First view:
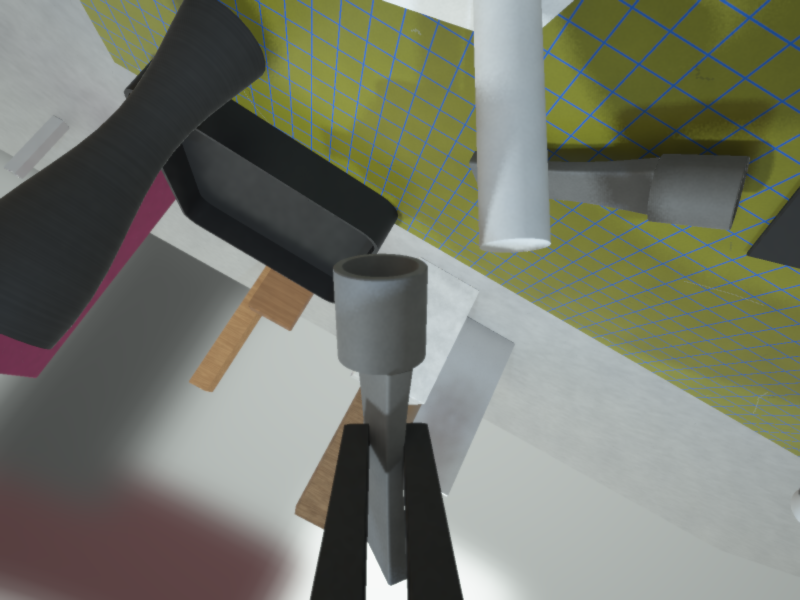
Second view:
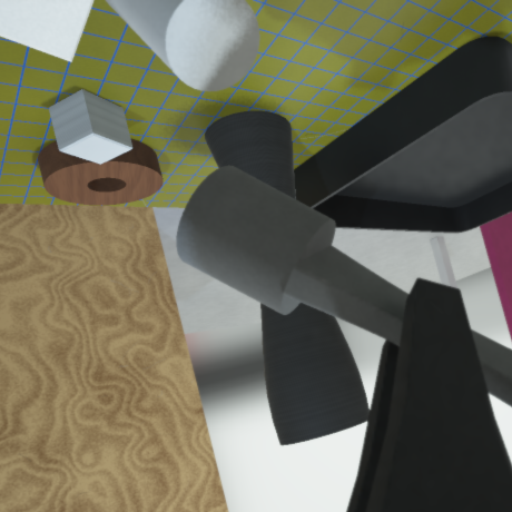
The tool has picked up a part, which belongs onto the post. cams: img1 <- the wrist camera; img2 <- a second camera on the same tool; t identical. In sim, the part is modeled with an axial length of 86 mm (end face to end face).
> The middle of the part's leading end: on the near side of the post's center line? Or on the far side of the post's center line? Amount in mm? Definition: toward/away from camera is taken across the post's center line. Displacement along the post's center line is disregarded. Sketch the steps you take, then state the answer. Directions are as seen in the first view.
The first view: leading end at x=380, y=265, post at x=514, y=246
The second view: leading end at x=210, y=215, post at x=215, y=43
Let g be the gap along the axis, d the offset away from the first view's camera, and s the offset to the right in the first view
s ≈ -30.3 mm
In the first view it looks 2.6 mm out along the axis: 0.98 g + 0.19 d + 0.03 s = 2.6
In the second view it looks 24.7 mm across the axis (down is positive): -0.74 d - 0.68 s = 24.7
Solving: g = 4.7 mm, d = -5.5 mm
=> Near side, 5.5 mm
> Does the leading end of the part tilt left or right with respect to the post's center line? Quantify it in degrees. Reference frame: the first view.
Right, 3°
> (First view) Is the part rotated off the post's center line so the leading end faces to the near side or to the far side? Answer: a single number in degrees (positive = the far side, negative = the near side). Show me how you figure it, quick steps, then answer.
If it were straight, the part would be seen about 81° from end-on
It's seen about 106° from end-on
Its back end leans 106 - 81 = 25° to the far side, so its leading end points to the near side
=> -25
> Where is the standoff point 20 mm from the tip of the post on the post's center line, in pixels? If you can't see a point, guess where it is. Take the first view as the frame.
x=517, y=333
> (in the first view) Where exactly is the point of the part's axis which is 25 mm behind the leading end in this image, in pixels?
x=382, y=364
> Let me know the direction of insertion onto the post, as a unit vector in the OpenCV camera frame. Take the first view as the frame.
[-0.01, -1.00, 0.09]
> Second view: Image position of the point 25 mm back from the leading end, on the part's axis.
x=323, y=275
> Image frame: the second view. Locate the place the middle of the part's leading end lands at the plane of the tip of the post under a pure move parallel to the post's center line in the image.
x=198, y=200
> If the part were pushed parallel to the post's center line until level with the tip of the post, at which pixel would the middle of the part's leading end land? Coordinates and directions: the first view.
x=380, y=245
